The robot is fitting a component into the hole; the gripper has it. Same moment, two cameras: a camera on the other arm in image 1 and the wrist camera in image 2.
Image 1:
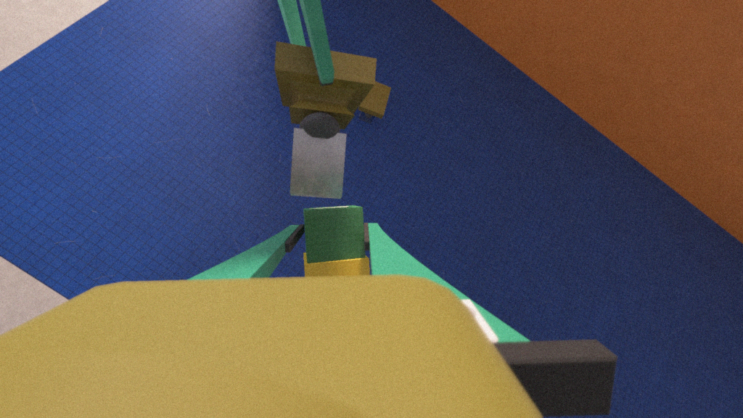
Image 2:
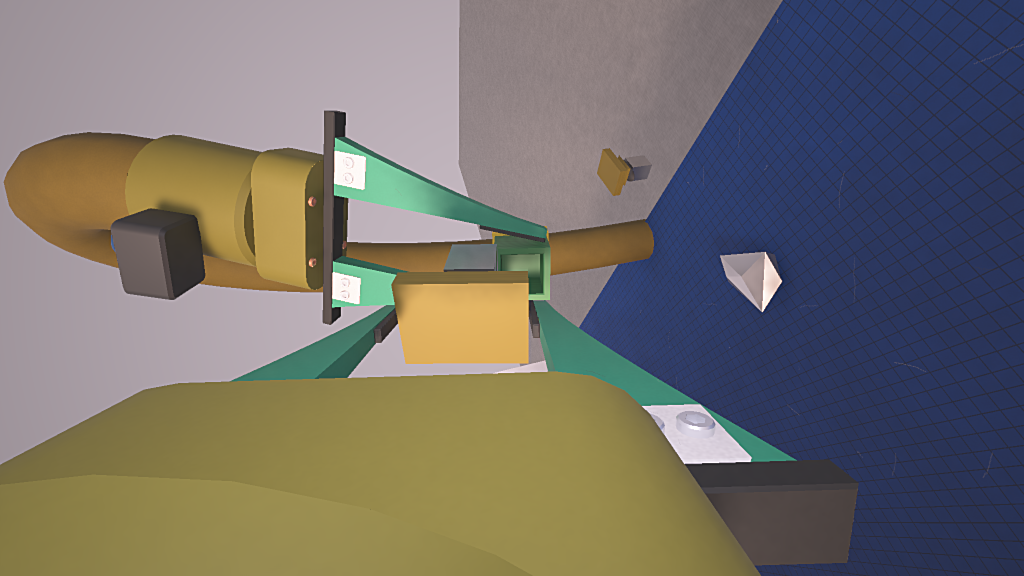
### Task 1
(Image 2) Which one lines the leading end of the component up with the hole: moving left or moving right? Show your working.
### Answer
Tip at (476, 263), hole at (522, 275)
Gap along the axis ≈ 6.5 mm
Pushed straight in, it lands at (477, 259)
Its miss has a component of 46.0 px left
Scale that way ≈ 1.93 px/mm
Offset = 46.0 / 1.93 = 23.8 mm
Answer: right
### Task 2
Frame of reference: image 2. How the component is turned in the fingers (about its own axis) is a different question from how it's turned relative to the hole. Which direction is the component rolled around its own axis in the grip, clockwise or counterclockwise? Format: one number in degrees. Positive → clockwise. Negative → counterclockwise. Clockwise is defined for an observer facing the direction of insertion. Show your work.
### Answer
Across its tip, its midline runs from (455, 263) to (496, 263)
Square in the fingers, that would run from (455, 263) to (496, 263)
So it's rolled about 0°
Answer: 0
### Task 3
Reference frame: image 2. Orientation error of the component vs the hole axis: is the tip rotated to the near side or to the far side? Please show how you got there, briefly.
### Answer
Tip at (476, 263)
50 mm back along its center line: (464, 318)
If it were straight, that would be at (467, 304)
The difference has a component of 14.4 px to the far side
At about 2.3 px/mm, that's 14.4 / 2.3 = 6.3 mm
Its rear end leans asin(6.3 / 50) = 7° that way, so its tip points to the near side
Answer: near side
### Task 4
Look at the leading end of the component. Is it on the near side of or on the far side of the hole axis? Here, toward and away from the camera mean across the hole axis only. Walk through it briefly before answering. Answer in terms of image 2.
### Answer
Image 2: tip at (476, 263), hole at (522, 275)
Image 1: tip at (315, 196), hole at (331, 207)
Let g be the gap along the axis, d the offset away from image 2's camera, and s the offset to the right in image 2
s ≈ -23.9 mm
In image 2 it looks -8.2 mm out along the axis: 0.35 g + 0.93 d + 0.15 s = -8.2
In image 1 it looks 5.6 mm out along the axis: 1.0 g + 0.04 s = 5.6
Solving: g = 6.6 mm, d = -7.4 mm
Answer: near side
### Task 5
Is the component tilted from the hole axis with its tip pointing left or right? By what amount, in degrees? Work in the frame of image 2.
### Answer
1° right
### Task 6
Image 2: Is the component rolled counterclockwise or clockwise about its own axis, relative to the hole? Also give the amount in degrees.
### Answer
0°
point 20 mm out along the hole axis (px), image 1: (328, 170)
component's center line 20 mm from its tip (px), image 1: (318, 152)
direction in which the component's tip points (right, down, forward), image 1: [-0.07, 1.00, 0.04]
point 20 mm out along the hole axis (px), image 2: (523, 289)
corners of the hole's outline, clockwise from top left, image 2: (500, 255), (543, 254), (543, 293), (502, 295)
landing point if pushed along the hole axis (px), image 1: (315, 210)
